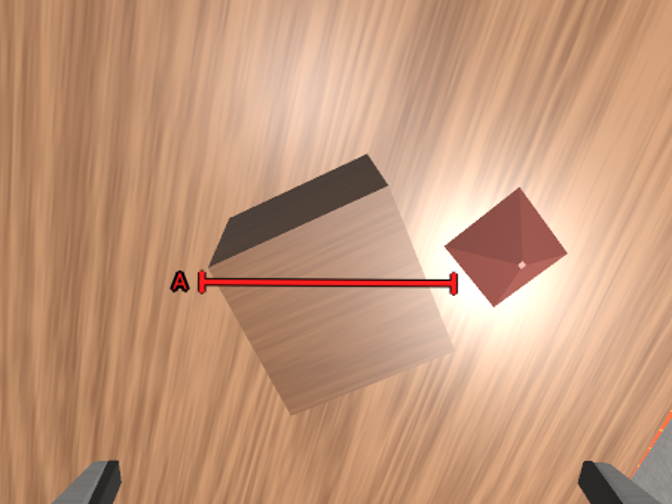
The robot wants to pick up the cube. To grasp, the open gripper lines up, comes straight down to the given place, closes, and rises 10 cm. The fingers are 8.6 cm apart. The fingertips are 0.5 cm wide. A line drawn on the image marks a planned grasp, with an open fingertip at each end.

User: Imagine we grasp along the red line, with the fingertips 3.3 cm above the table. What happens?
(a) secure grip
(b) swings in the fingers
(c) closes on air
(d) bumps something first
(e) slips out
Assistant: a
